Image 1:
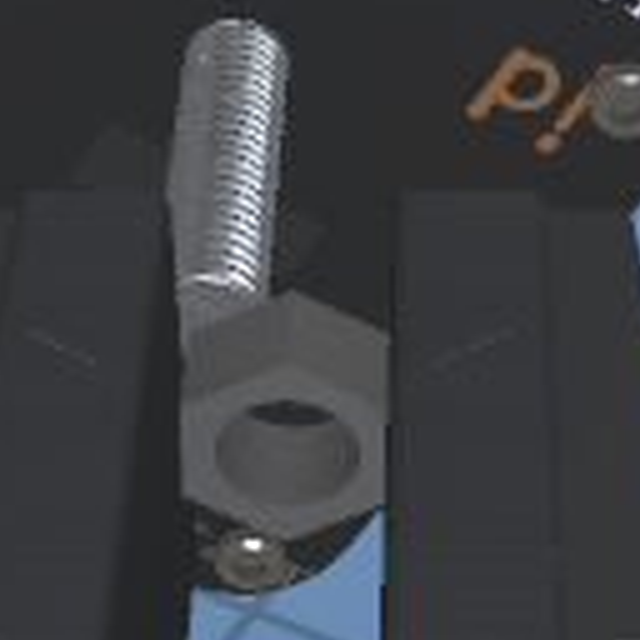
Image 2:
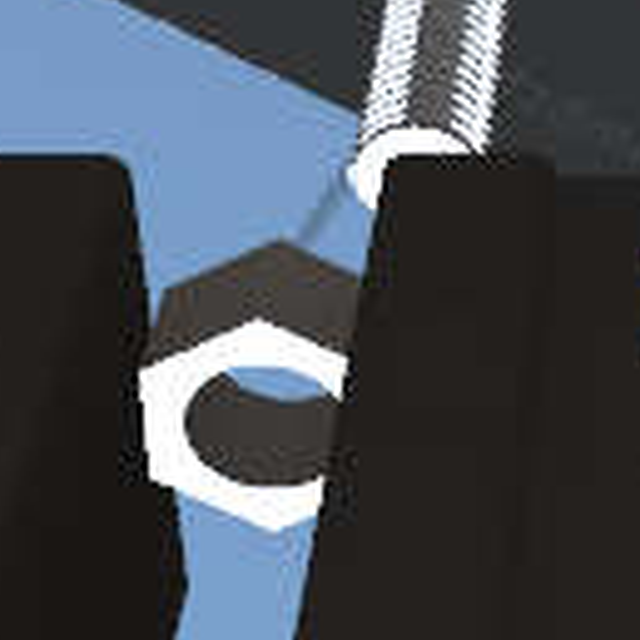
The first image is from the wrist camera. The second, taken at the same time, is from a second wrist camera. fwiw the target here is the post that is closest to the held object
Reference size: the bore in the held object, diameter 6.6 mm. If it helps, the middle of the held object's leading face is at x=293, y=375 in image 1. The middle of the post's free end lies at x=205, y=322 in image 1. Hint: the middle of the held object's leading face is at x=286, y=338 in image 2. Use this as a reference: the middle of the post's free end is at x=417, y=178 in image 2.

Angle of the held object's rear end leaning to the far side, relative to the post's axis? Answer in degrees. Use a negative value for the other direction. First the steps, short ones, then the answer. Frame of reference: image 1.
Leading end at x=293, y=375
10 mm back along its center line: x=281, y=535
If it were straight, that would be at x=281, y=535
The difference has a component of 0.0 px to the far side
At about 16.19 px/mm, that's 0.0 / 16.19 = 0.0 mm
Its rear end leans asin(0.0 / 10) = 0° that way
=> 0

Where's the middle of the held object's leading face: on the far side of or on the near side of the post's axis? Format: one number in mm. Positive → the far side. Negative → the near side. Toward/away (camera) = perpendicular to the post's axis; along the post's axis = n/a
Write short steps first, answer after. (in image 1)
Image 1: leading end at x=293, y=375, post at x=205, y=322
Image 2: leading end at x=286, y=338, post at x=417, y=178
Let g be the gap along the axis, d the offset away from image 1's camera, and s the offset to the right in image 1
s ≈ 4.5 mm
In image 1 it looks 2.0 mm out along the axis: 0.68 g + 0.74 d - 0.02 s = 2.0
In image 2 it looks 7.2 mm out along the axis: 0.63 g - 0.77 d + 0.06 s = 7.2
Solving: g = 6.8 mm, d = -3.4 mm
=> -3.4
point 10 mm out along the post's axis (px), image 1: x=188, y=468
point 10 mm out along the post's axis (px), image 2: x=389, y=338
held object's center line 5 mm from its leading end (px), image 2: x=267, y=426
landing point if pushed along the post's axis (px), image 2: x=310, y=230
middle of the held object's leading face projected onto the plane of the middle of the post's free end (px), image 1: x=300, y=278

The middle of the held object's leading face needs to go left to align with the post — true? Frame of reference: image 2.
no

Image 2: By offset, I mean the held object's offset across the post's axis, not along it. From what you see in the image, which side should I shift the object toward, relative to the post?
The right
